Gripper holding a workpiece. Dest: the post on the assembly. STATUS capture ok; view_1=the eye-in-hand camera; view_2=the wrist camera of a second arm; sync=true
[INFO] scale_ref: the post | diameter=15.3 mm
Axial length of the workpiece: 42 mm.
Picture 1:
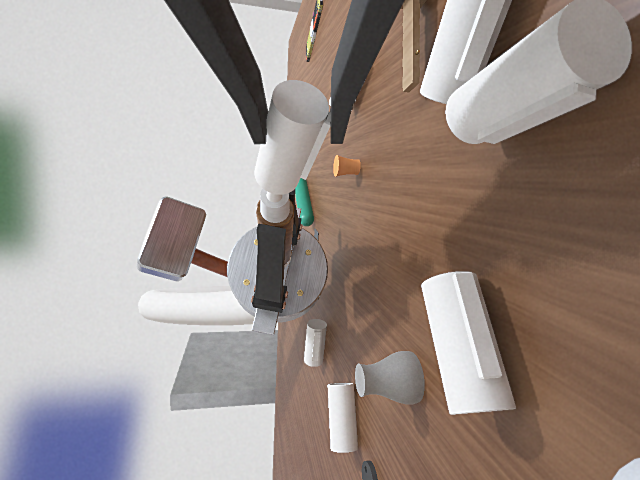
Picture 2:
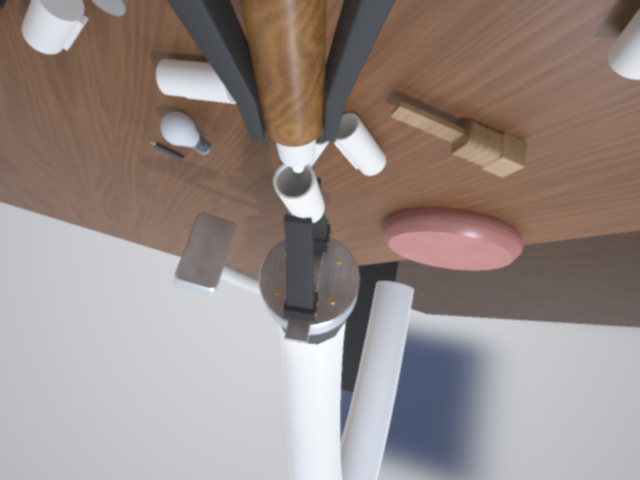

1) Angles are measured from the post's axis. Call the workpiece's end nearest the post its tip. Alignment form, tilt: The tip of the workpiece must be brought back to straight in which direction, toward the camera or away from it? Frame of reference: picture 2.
The tip must be brought back 10° away from the camera.
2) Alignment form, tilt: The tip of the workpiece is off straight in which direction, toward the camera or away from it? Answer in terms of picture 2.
The tip is off straight by 10° toward the camera.
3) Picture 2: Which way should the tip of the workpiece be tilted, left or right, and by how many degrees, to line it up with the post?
Right, 8 degrees
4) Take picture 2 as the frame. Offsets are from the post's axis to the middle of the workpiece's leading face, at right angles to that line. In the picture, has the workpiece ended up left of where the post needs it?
Yes
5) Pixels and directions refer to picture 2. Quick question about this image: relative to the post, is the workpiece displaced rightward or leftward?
It's displaced leftward.
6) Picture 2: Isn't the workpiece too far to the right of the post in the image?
No
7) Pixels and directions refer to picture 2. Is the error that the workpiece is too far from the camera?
Yes
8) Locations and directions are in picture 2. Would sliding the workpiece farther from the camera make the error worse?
Yes
